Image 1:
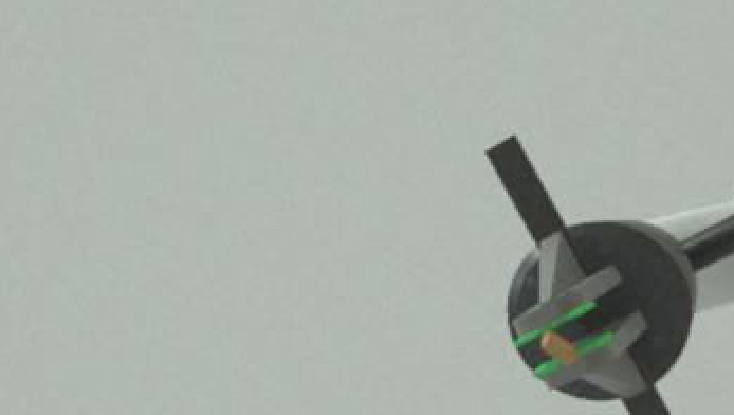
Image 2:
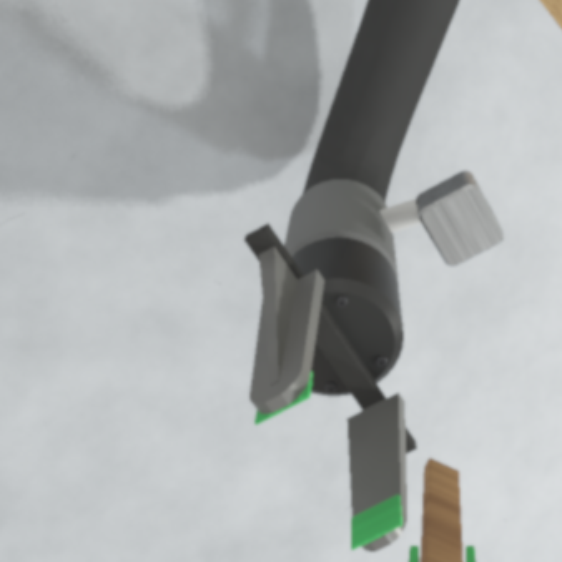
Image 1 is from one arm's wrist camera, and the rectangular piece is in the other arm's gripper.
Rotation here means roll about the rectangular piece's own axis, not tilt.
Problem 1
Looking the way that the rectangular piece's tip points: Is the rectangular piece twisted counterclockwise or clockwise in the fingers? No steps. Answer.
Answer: Clockwise

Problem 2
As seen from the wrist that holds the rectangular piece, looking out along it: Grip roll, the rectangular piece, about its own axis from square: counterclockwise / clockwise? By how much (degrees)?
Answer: Clockwise, 26°
